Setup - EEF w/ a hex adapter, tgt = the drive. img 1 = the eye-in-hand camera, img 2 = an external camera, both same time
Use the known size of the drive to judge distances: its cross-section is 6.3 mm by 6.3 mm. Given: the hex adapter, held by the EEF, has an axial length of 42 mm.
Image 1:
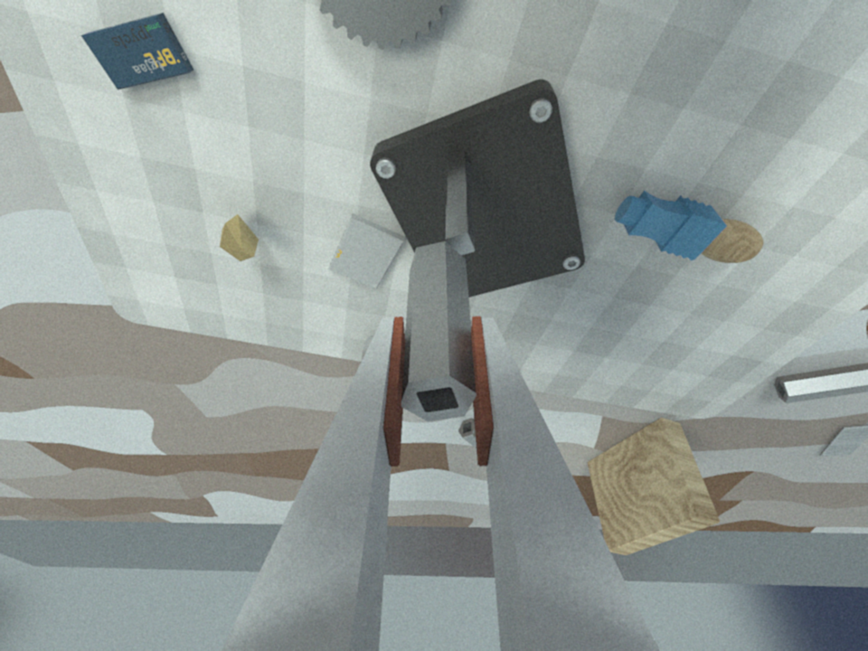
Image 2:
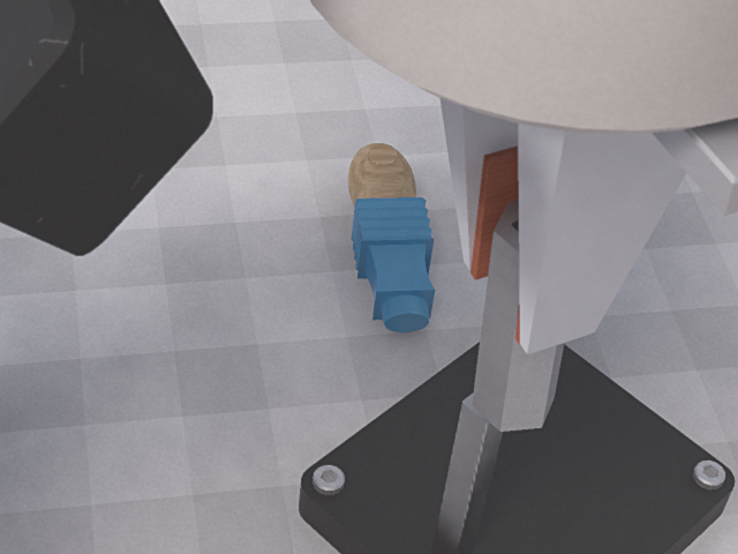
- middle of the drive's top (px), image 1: (460, 245)
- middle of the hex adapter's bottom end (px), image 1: (437, 264)
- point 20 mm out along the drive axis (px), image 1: (460, 296)
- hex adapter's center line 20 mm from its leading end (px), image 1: (437, 317)
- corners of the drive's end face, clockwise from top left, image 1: (444, 239), (467, 232), (475, 251), (452, 257)
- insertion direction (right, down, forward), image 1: [0.04, -0.73, 0.69]
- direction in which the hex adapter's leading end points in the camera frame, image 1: [0.00, -0.70, 0.72]
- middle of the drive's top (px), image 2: (486, 403)
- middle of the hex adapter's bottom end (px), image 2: (513, 402)
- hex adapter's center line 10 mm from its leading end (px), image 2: (518, 364)
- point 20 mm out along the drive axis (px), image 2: (502, 329)
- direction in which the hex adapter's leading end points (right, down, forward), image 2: [-0.03, 0.70, 0.71]
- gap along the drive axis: 6.5 mm
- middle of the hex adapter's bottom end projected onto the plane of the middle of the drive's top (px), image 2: (507, 425)
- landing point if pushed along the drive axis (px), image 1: (437, 249)
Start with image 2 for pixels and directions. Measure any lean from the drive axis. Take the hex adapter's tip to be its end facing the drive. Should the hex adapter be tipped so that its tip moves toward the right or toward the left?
Its tip should move toward the left.
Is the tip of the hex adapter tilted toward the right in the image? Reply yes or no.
yes
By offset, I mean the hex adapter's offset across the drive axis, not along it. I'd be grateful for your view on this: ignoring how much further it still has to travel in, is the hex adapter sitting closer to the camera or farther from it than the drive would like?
closer
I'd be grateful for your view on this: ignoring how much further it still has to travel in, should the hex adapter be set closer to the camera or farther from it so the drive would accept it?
farther
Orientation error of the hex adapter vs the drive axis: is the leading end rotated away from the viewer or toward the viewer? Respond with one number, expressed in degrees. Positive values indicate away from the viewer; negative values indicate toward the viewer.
0
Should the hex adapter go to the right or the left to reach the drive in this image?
The left
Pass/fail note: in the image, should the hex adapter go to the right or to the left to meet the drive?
To the left
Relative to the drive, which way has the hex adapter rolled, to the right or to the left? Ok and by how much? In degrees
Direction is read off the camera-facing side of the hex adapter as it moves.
7 deg left
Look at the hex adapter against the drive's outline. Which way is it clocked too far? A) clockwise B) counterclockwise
A
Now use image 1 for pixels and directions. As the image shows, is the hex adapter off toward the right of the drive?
No
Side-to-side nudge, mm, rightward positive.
5.9 mm
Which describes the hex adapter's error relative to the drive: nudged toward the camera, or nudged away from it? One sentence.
It's nudged away from the camera.
